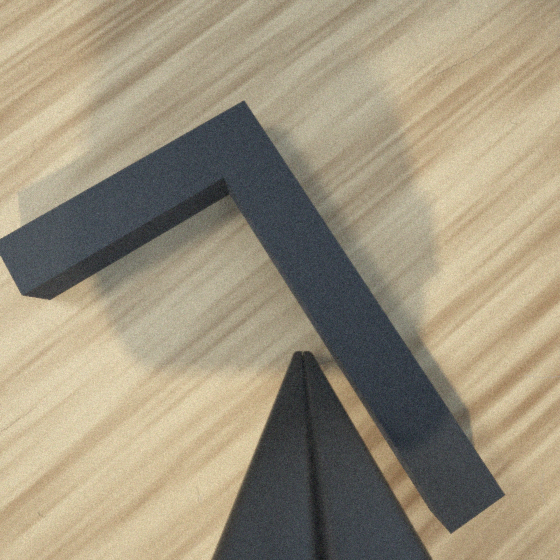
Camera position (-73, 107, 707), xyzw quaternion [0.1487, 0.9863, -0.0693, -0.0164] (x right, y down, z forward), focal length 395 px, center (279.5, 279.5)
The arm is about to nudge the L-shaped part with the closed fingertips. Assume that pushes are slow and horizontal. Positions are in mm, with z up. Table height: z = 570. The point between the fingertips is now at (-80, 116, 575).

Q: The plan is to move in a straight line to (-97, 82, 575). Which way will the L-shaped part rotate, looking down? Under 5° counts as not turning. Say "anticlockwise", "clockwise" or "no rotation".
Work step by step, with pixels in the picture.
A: The push goes from (302, 355) to (319, 244).
In the picture, it goes mostly up.
The center of mass is at (263, 273).
The push's line passes right of the center of mass.
Pushing up, right of the center of mass, turns it counterclockwise.
Answer: anticlockwise

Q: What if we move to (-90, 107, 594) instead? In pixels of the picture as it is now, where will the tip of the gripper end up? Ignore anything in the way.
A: (331, 318)
